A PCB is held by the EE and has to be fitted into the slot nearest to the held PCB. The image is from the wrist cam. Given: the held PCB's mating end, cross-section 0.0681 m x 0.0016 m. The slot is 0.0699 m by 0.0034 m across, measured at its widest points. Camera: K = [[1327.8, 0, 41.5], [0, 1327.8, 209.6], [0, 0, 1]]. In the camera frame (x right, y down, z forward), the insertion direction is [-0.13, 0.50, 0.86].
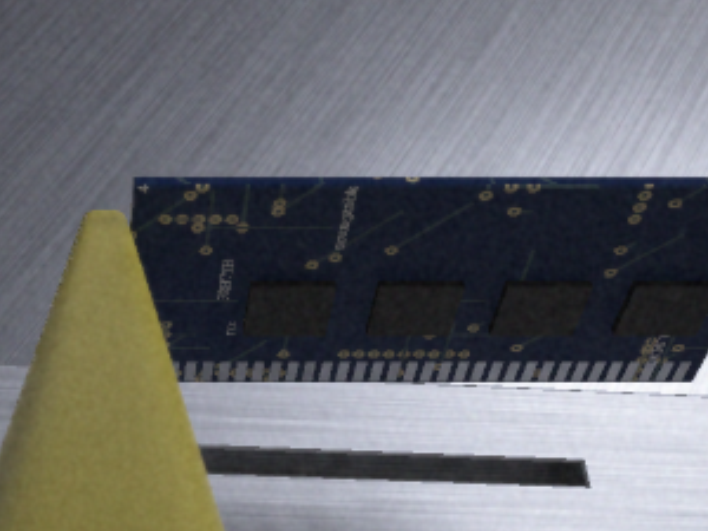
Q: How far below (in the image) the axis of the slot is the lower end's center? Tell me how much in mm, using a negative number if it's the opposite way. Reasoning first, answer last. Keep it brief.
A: Lower end at [404, 378], slot at [340, 464]
Gap along the axis ≈ 24.6 mm
Pushed straight in, it lands at [338, 449]
Its miss has a component of 15.3 px up in the image
Scale that way ≈ 7.13 px/mm
Offset = 15.3 / 7.13 = 2.1 mm
Answer: -2.1
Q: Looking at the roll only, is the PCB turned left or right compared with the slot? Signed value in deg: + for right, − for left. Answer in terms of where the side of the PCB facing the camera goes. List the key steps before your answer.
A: Across its lower end, its midline runs from [131, 378] to [678, 378]
Matched to the slot, that would run from [131, 383] to [675, 372]
So it's rolled about 1° left
Answer: -1
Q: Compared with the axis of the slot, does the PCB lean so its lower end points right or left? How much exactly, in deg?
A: 7 deg right
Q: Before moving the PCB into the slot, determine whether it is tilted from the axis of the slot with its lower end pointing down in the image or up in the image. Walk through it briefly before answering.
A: Lower end at [404, 378]
30 mm back along its center line: [460, 198]
If it were straight, that would be at [513, 261]
The difference has a component of 67.7 px up in the image
At about 8.68 px/mm, that's 67.7 / 8.68 = 7.8 mm
Its upper end leans asin(7.8 / 30) = 15° that way, so its lower end points down in the image
Answer: Down
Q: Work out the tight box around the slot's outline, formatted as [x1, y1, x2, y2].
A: [84, 442, 587, 485]
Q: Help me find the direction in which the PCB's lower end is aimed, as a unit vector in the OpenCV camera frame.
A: [0.00, 0.71, 0.70]
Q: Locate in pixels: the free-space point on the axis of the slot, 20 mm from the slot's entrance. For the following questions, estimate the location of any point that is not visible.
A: [393, 409]
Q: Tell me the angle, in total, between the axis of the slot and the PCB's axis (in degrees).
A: 17
